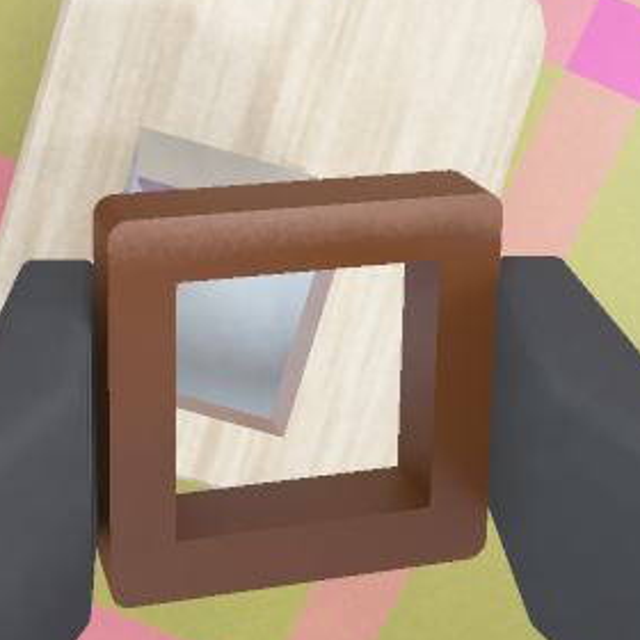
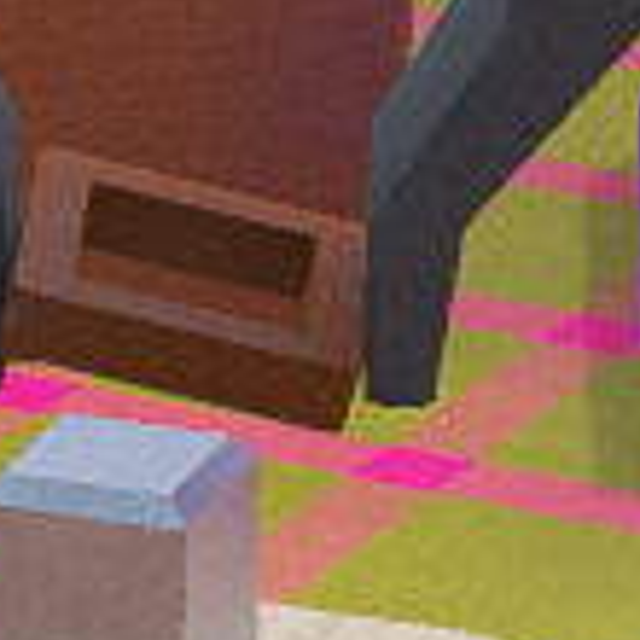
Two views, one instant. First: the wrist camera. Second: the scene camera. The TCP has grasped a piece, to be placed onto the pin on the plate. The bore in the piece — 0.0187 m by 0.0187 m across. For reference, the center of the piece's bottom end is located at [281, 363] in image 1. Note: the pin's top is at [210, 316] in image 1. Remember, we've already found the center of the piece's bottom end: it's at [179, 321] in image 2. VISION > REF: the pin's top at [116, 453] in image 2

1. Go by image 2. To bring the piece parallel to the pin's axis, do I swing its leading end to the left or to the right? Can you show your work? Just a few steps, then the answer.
Leading end at [179, 321]
10 mm back along its center line: [210, 210]
If it were straight, that would be at [181, 202]
The difference has a component of 29.3 px to the right
At about 12.72 px/mm, that's 29.3 / 12.72 = 2.3 mm
Its rear end leans asin(2.3 / 10) = 13° that way, so its leading end points to the left
Answer: Right
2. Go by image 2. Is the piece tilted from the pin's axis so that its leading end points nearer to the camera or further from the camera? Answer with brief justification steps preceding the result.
If it were straight, the piece would be seen about 70° from end-on
It's seen about 65° from end-on
Its rear end leans 70 - 65 = 5° nearer to the camera, so its leading end points further from the camera
Answer: Further
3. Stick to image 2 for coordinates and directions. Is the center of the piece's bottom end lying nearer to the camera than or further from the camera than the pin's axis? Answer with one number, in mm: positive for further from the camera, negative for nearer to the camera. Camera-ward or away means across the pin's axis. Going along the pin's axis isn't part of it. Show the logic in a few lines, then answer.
Image 2: leading end at [179, 321], pin at [116, 453]
Image 1: leading end at [281, 363], pin at [210, 316]
Let g be the gap along the axis, d the offset away from image 2's camera, and s the offset to the right in image 2
s ≈ 4.9 mm
In image 2 it looks 10.5 mm out along the axis: 0.93 g + 0.36 d = 10.5
In image 1 it looks 3.8 mm out along the axis: 0.32 g - 0.95 d + 0.02 s = 3.8
Solving: g = 11.3 mm, d = -0.1 mm
Answer: -0.1
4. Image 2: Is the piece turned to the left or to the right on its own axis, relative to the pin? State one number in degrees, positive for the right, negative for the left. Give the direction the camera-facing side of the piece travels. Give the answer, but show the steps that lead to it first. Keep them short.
Across its leading end, its midline runs from [9, 278] to [350, 364]
Matched to the pin, that would run from [20, 260] to [341, 383]
So it's rolled about 17° to the right
Answer: 17
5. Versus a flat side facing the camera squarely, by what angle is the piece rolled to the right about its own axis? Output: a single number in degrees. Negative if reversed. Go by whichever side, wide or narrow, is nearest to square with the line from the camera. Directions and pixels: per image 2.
3
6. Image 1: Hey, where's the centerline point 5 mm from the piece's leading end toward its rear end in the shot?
[304, 394]
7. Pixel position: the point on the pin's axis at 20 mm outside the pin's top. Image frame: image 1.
[219, 414]
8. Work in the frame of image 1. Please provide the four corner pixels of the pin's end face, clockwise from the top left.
[151, 211], [318, 258], [269, 419], [104, 372]
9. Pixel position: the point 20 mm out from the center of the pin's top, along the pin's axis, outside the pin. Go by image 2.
[119, 218]
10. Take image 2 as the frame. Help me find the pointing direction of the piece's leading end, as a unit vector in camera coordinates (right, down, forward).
[-0.20, 0.86, 0.47]
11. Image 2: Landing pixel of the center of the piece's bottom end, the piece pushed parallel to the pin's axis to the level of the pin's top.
[177, 454]
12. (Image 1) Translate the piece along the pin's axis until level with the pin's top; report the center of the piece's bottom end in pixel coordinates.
[270, 312]
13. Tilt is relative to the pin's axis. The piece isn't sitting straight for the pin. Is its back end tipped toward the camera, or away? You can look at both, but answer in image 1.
Away
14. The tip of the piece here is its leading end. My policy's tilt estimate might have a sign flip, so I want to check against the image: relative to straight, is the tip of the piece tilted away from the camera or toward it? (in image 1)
The tip is tilted toward the camera.
